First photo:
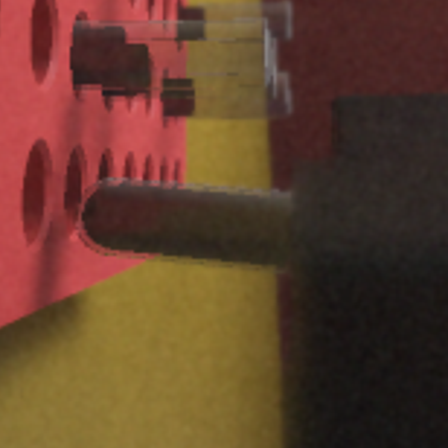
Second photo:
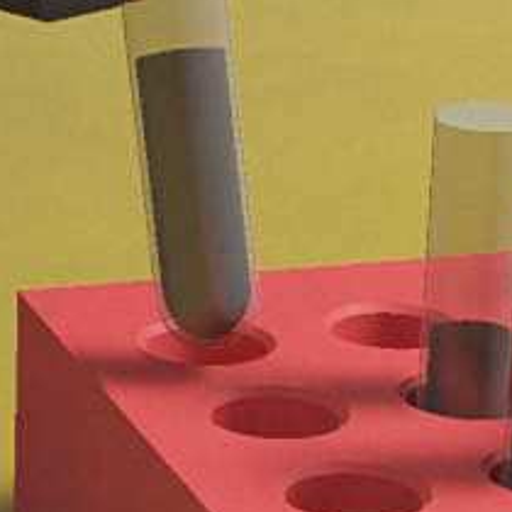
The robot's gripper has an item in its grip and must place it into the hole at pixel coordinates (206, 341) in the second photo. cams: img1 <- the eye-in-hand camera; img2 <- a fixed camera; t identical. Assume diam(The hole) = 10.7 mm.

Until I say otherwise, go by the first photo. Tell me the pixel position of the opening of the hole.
x=38, y=194
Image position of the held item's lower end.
x=78, y=213
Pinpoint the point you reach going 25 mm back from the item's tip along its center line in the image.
x=287, y=232
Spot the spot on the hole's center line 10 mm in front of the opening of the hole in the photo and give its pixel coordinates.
x=129, y=192
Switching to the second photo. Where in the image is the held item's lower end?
x=213, y=346
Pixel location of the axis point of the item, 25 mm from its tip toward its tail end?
x=179, y=52
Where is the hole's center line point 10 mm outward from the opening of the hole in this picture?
x=210, y=231
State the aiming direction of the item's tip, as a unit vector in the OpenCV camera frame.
[0.12, 0.98, 0.18]
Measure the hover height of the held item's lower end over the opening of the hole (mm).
2.5 mm
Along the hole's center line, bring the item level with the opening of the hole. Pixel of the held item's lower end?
x=212, y=374
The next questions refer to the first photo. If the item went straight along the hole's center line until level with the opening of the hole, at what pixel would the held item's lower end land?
x=56, y=213
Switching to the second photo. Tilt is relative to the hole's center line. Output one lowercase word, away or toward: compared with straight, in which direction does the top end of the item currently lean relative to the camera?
away
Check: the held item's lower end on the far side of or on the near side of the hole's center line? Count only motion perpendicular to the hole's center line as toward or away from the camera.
Near side
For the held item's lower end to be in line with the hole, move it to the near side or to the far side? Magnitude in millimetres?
Far side, 8.2 mm
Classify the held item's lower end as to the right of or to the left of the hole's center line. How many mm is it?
Right, 0.6 mm
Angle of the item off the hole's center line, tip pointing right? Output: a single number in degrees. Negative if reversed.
8.5
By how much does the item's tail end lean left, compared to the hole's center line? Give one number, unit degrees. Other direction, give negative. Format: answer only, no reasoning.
8.5
